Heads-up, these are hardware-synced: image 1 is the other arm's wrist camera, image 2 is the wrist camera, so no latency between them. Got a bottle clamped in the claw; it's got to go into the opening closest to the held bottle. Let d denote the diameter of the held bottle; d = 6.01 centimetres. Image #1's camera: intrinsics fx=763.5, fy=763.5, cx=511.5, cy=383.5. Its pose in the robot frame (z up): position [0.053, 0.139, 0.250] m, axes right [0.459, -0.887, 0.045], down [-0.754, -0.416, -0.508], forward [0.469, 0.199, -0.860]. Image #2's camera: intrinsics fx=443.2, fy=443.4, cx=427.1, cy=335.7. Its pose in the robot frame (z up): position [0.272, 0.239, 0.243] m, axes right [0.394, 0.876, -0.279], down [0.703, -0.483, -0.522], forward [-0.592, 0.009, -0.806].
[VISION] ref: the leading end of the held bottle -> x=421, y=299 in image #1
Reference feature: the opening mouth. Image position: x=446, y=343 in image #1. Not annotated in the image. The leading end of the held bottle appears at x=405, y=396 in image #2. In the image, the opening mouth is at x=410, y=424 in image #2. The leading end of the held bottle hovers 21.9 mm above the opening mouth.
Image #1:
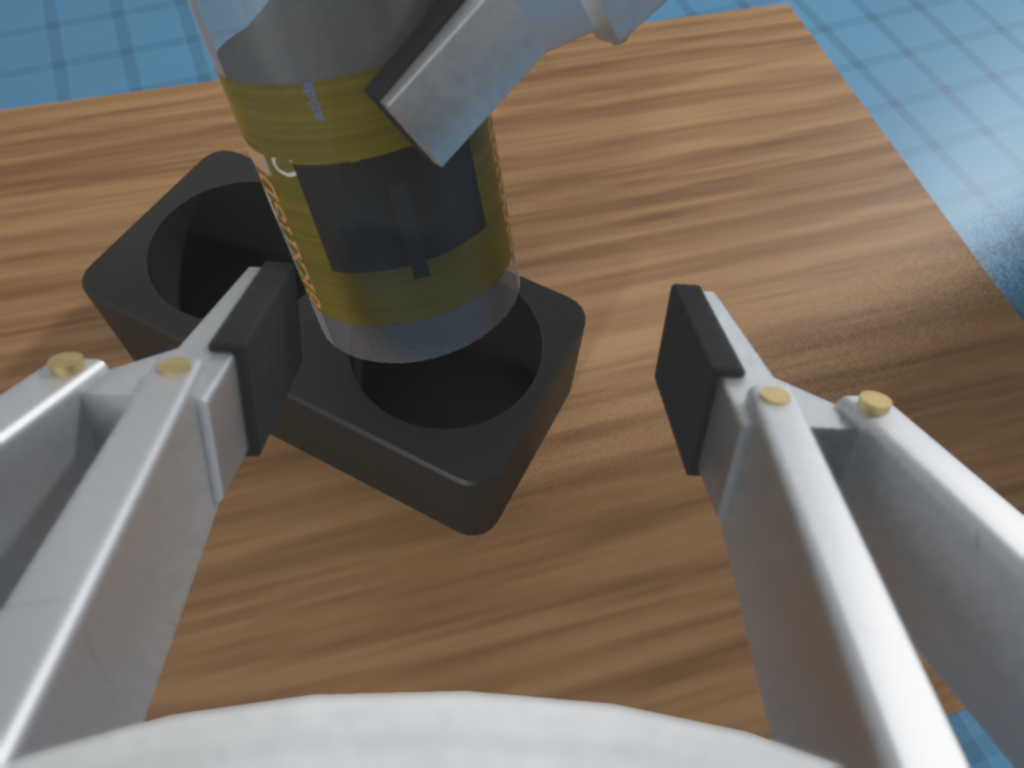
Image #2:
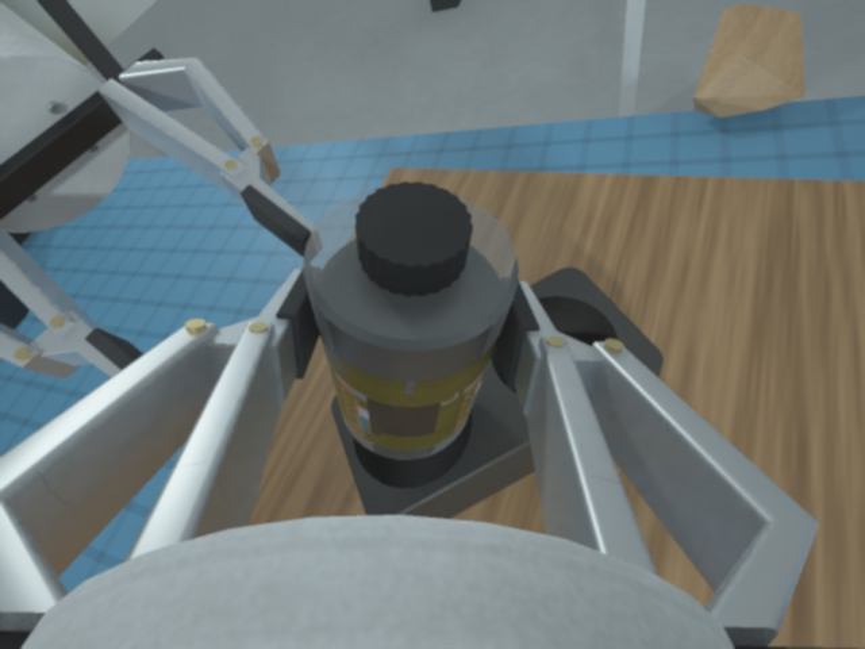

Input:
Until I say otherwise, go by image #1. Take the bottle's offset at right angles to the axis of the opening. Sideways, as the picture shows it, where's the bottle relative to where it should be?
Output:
Too far left

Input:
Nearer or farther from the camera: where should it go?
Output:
nearer

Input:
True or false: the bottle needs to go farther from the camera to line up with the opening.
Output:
False

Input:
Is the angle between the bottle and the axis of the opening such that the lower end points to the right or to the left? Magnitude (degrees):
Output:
Right, 9°

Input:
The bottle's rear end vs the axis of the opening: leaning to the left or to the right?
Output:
Left

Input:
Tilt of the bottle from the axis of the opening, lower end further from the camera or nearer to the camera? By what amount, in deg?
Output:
Nearer, 18°

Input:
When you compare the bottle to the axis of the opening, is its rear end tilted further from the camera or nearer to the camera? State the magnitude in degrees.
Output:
Further, 18°

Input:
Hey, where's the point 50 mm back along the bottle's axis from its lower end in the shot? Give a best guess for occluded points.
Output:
x=375, y=142

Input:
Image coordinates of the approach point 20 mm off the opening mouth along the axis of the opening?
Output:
x=444, y=306

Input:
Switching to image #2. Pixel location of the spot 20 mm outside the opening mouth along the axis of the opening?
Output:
x=397, y=409

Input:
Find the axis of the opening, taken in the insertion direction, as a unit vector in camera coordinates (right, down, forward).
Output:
[0.28, 0.52, 0.81]

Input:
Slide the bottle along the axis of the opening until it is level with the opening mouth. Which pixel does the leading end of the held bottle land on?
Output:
x=419, y=414

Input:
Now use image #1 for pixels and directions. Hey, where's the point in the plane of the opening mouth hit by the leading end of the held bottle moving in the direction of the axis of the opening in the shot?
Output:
x=425, y=340

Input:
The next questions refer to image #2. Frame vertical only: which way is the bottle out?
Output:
Toward the top

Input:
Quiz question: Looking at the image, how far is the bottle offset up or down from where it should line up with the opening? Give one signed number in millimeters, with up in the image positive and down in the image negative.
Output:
+5.0 mm
